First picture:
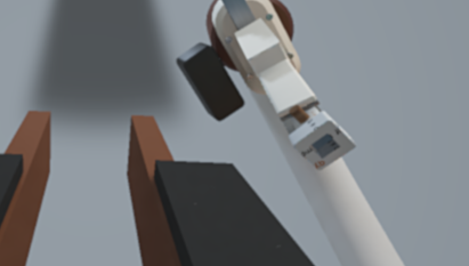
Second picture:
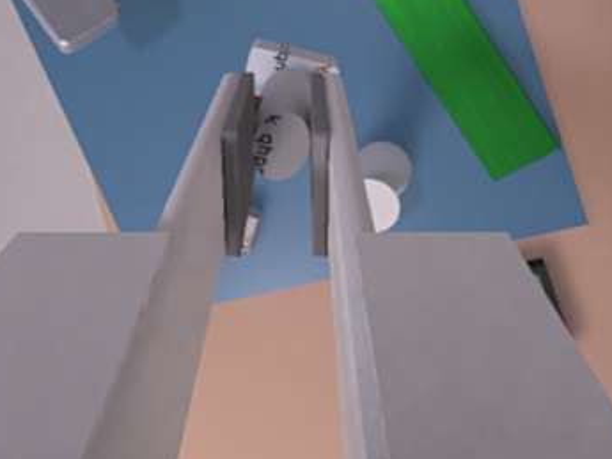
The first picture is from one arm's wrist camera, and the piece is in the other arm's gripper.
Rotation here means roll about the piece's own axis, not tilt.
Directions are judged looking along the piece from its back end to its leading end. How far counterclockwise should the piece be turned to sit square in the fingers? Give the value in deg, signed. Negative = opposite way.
+14

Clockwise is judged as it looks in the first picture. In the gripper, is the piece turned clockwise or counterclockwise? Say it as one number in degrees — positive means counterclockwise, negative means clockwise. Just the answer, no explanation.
+14

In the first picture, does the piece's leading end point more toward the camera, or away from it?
toward
